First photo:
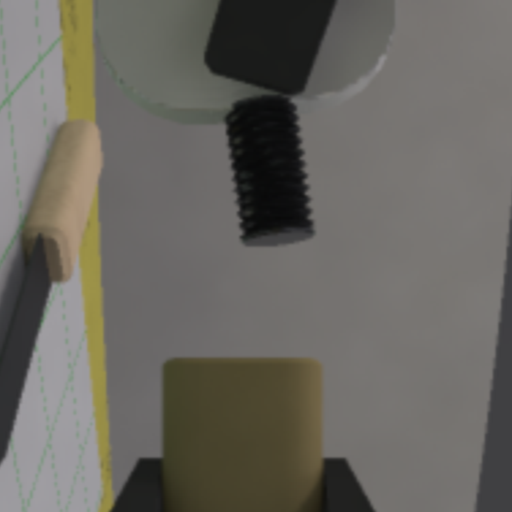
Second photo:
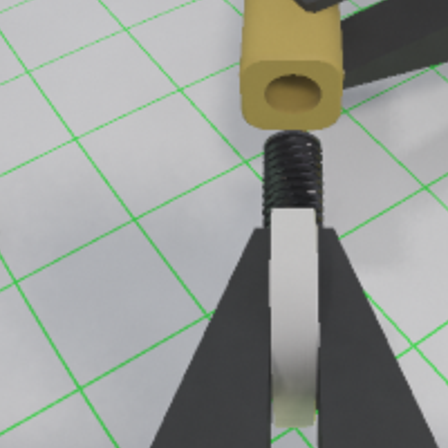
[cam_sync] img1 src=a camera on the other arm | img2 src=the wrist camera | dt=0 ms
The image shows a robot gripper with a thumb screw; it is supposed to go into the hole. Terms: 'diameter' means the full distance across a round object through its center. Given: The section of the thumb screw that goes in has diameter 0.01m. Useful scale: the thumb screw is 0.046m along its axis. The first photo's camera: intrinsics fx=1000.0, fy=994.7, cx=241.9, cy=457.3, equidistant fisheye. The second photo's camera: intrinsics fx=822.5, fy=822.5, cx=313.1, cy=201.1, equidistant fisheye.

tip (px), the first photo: [278, 239]
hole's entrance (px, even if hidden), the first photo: [246, 361]
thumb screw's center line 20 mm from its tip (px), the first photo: [258, 94]
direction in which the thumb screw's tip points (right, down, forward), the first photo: [0.13, 0.99, 0.04]
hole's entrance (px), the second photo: [293, 94]
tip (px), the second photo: [292, 145]
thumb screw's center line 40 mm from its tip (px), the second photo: [294, 376]
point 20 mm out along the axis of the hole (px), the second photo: [292, 180]
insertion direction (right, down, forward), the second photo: [-0.01, -0.80, 0.60]
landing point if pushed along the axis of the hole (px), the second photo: [293, 78]
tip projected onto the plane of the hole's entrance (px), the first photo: [279, 361]
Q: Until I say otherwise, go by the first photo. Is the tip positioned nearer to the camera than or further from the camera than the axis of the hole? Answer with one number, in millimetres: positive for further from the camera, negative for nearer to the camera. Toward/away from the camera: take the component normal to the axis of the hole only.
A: 0
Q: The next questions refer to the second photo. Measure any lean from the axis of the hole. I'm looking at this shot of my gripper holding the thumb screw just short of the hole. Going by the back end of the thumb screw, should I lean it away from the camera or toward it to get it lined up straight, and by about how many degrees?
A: Toward the camera, 7°
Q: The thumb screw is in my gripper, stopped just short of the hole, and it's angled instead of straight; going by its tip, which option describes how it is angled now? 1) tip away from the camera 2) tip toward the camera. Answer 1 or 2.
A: 2
